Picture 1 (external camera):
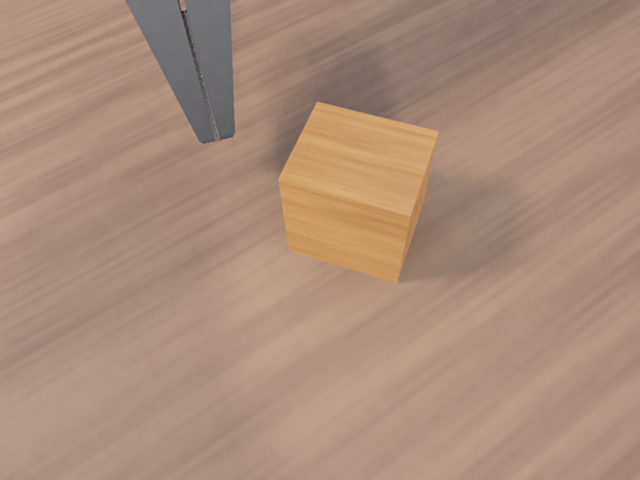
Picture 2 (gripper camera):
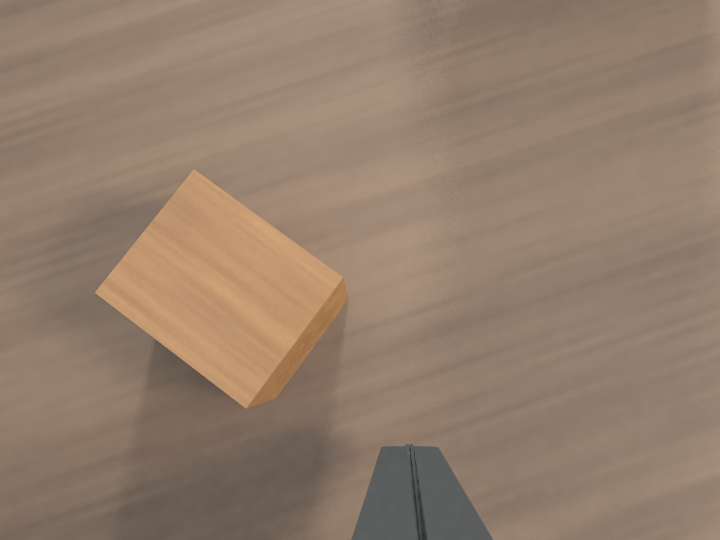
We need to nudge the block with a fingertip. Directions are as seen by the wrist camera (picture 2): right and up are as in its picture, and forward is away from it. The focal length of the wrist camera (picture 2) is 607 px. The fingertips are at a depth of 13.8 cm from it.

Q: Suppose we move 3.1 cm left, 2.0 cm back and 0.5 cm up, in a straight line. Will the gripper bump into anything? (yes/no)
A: no

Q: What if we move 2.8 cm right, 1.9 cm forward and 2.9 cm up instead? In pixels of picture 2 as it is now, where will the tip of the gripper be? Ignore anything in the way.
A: (512, 323)
